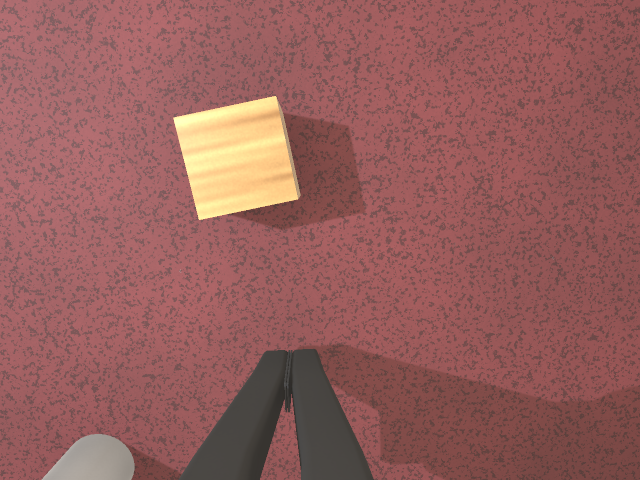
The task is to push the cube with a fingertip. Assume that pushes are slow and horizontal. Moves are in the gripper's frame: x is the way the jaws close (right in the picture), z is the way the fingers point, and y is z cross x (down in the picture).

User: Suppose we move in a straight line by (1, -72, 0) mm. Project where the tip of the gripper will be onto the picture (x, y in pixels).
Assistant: (283, 167)

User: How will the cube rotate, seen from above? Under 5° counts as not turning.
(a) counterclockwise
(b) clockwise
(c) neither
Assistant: a

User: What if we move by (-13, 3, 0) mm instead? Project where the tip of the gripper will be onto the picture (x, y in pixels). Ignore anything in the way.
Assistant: (256, 370)

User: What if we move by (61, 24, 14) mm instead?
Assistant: (439, 394)

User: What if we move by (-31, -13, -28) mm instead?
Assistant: (182, 365)
